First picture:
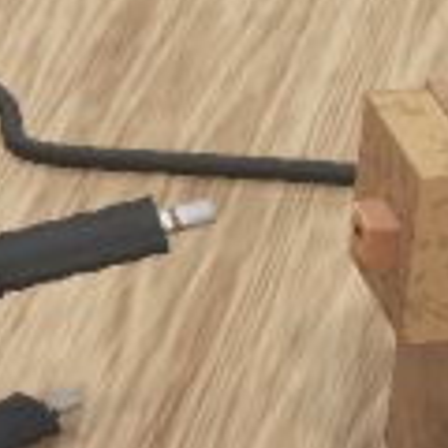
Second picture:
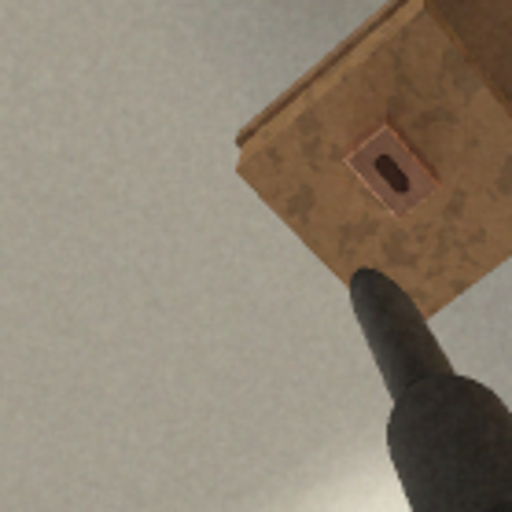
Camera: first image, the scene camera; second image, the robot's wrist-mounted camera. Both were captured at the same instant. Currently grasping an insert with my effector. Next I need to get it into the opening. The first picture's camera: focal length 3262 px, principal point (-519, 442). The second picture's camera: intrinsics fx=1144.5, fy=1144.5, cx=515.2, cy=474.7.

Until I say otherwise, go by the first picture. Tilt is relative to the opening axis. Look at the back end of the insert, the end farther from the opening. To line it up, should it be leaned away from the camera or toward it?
Toward it
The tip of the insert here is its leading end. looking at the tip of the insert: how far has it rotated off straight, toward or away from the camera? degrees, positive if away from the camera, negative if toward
-7°
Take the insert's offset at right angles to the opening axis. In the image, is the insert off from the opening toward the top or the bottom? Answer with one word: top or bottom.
top
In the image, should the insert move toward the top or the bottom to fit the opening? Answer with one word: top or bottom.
bottom
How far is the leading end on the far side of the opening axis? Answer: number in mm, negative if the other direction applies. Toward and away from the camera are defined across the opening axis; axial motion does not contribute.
0.8
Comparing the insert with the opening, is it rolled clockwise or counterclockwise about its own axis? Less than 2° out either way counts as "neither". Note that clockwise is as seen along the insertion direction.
clockwise
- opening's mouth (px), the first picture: (359, 234)
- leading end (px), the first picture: (211, 210)
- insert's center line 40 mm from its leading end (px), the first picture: (16, 259)
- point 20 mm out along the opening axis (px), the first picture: (261, 241)
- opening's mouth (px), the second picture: (392, 174)
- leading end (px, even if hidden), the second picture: (381, 300)
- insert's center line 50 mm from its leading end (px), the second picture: (466, 466)
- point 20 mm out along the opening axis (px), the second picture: (393, 225)
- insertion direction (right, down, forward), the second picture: [-0.09, -0.56, 0.82]
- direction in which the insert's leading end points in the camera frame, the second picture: [-0.26, -0.44, 0.86]
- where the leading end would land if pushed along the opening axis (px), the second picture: (382, 216)
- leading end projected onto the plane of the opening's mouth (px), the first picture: (356, 200)
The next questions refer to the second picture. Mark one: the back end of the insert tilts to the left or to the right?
right
